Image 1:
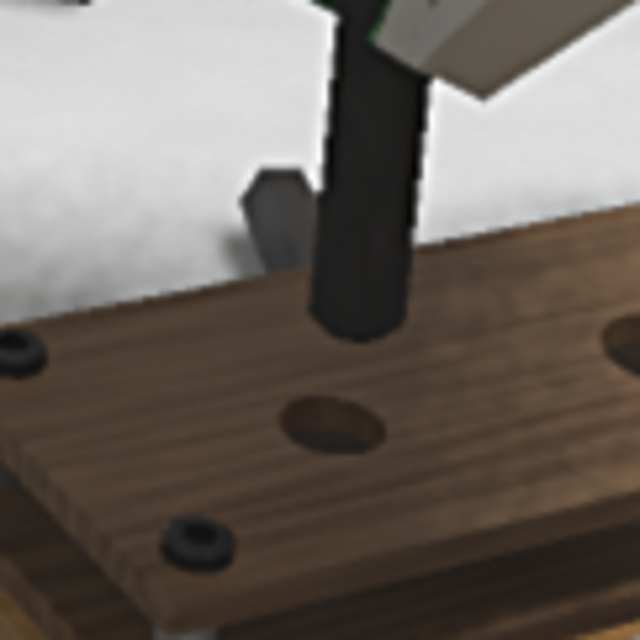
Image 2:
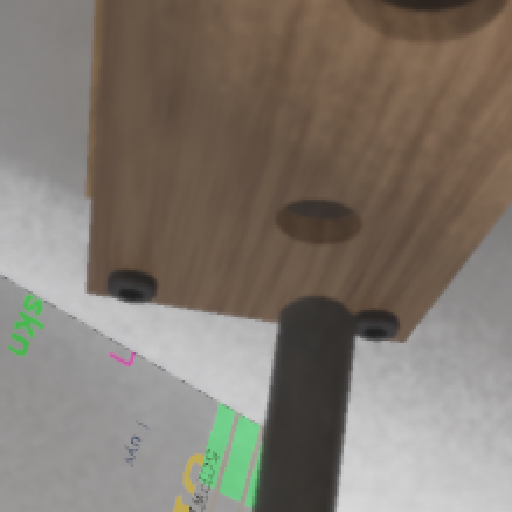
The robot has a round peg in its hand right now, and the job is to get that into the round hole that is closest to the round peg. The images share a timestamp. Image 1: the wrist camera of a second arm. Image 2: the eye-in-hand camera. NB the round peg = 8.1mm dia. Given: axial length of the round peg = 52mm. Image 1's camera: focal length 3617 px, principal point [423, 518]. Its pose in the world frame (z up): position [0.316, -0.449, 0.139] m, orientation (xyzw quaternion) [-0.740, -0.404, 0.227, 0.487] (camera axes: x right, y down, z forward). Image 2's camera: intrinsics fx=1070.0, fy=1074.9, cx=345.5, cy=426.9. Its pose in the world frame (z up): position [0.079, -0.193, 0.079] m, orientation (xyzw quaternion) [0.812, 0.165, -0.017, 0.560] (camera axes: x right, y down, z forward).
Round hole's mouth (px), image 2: [318, 222]
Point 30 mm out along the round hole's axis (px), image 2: [300, 494]
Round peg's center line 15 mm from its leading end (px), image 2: [302, 445]
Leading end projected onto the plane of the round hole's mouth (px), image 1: [338, 429]
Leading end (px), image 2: [319, 307]
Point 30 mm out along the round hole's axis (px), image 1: [384, 106]
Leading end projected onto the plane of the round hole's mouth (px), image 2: [325, 222]
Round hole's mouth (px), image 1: [332, 425]
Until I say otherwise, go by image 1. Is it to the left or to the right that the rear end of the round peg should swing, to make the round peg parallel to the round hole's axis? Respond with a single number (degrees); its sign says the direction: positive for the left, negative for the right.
-3
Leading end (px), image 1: [355, 327]
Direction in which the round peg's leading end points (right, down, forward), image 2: [0.10, -0.94, 0.32]
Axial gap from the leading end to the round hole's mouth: 10 mm
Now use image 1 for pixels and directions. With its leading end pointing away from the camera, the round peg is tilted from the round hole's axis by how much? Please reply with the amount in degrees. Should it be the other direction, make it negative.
-1
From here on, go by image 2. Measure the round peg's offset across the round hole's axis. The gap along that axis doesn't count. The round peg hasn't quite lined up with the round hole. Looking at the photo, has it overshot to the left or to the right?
It has overshot to the right.
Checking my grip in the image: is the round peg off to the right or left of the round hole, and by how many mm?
Right, 1 mm
